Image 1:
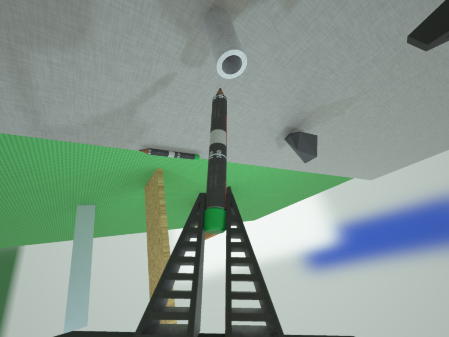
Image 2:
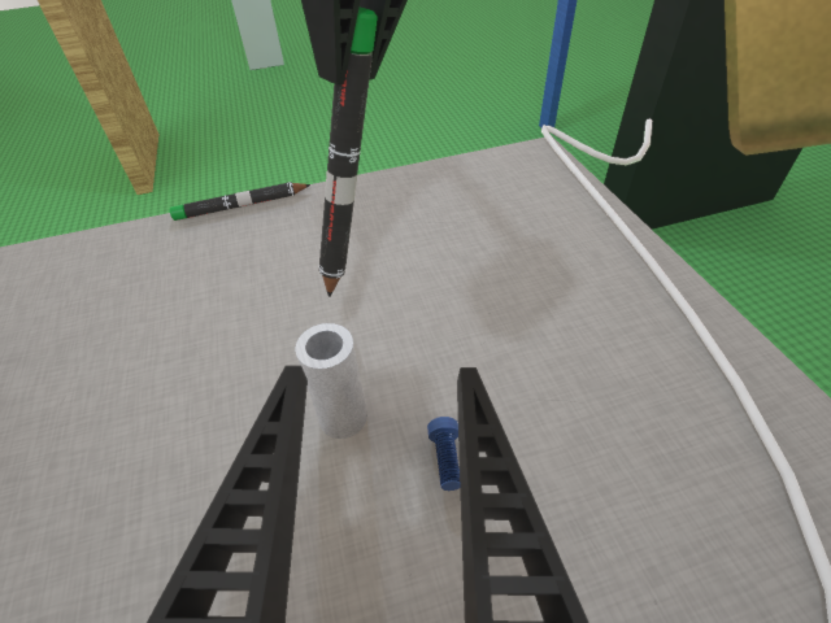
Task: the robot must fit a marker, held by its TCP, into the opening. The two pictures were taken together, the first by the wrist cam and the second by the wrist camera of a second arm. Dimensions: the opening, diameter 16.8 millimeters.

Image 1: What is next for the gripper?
Tilt the marker's back end 11 degrees right and 9 degrees away from the camera, pivoting on its leading end. Move the marker 14.4 mm right and 2.6 mm toward the camera. Then slide it straight in.
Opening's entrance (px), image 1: (231, 65)
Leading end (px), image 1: (220, 88)
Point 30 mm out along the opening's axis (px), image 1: (241, 91)
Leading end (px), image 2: (329, 296)
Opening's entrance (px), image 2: (324, 345)
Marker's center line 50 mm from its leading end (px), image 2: (340, 193)
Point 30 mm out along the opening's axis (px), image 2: (311, 297)
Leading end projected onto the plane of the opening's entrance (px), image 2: (334, 320)
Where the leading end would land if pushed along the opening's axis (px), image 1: (216, 74)
